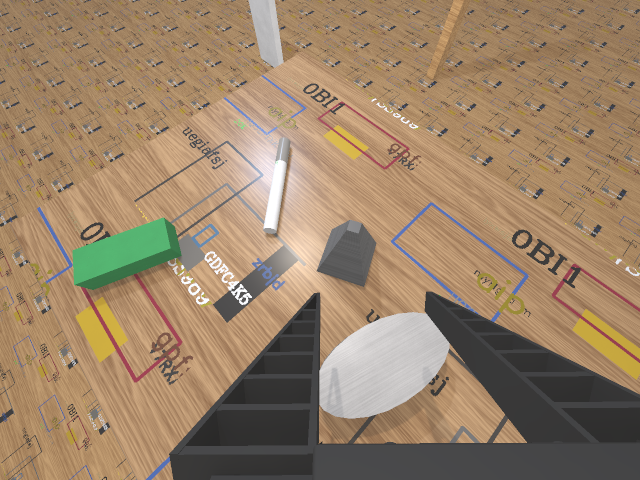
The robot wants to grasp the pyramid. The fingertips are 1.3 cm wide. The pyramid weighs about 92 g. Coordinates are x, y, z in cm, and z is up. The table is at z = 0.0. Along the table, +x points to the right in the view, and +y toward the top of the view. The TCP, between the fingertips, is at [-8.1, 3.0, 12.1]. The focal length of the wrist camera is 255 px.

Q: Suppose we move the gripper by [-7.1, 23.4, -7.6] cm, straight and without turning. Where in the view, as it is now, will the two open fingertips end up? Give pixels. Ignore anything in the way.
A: [265, 125] and [316, 124]

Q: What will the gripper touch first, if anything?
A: Nothing

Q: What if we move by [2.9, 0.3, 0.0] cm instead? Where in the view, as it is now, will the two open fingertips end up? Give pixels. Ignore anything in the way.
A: [366, 297] and [471, 296]

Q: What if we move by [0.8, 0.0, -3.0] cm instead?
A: [332, 309] and [421, 308]

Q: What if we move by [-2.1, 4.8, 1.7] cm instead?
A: [287, 221] and [389, 220]

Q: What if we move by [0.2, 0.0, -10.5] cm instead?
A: [323, 320] and [388, 320]
